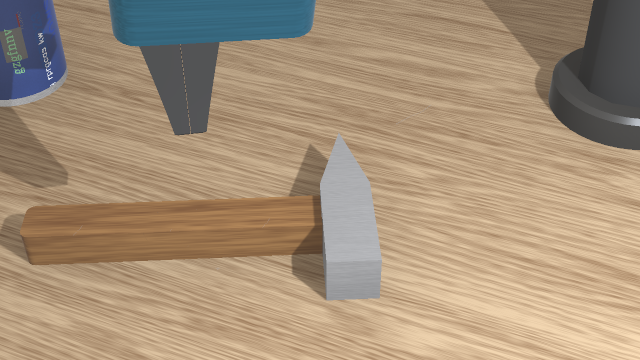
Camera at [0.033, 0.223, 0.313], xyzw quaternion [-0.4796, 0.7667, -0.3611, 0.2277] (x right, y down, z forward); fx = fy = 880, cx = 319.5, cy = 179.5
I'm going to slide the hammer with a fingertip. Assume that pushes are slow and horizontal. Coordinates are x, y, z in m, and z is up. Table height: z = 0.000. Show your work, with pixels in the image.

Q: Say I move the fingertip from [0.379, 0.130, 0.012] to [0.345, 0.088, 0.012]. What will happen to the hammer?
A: Center of mass: [331, 223]
Path: [194, 197] to [292, 213]
Looking along the push, its line passes 0.005 m left of the center of mass.
The fingertip meets that side 74° from head-on, so it slides along it, and the force ends up right of the center of mass.
That turns it counterclockwise.
Answer: It slides, and turns counterclockwise by about 10° (seen from above).
